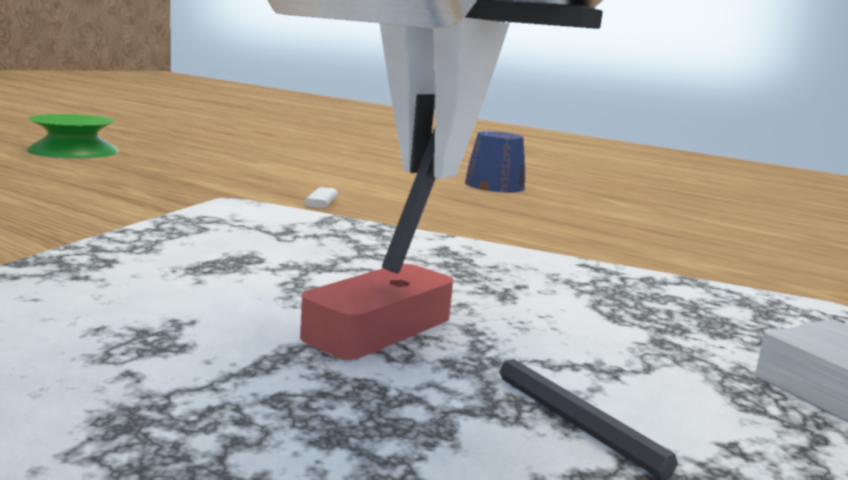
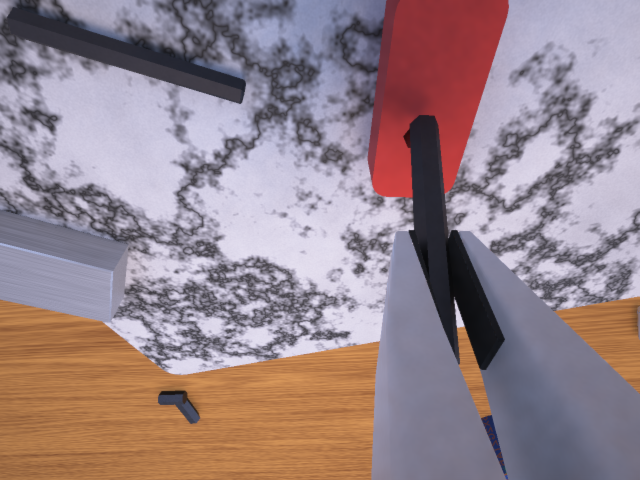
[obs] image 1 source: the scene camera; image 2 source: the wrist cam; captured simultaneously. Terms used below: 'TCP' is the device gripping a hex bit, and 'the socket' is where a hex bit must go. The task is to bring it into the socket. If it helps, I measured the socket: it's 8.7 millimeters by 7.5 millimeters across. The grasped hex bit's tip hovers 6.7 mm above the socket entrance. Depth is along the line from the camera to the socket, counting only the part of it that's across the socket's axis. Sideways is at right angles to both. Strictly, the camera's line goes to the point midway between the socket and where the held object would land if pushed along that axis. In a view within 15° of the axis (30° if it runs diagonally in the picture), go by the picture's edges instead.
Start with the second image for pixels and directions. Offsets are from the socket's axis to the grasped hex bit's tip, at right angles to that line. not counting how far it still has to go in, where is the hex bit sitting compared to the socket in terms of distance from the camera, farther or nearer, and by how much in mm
nearer, 6.6 mm
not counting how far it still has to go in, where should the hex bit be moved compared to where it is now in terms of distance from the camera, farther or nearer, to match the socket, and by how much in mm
farther, 6.6 mm
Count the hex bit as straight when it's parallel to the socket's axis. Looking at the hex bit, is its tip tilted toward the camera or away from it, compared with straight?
toward
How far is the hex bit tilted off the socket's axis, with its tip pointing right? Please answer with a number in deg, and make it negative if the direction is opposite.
15
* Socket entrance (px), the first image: (399, 283)
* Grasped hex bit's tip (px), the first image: (390, 270)
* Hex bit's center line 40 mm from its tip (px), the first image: (429, 167)
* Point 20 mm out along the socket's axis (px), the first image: (403, 232)
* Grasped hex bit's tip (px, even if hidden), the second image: (423, 123)
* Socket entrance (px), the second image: (417, 136)
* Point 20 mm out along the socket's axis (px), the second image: (432, 171)
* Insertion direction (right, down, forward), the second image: [0.00, -0.67, 0.74]
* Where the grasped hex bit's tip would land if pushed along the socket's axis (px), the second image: (418, 113)
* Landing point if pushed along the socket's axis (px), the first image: (388, 288)
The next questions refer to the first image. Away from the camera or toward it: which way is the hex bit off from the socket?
toward
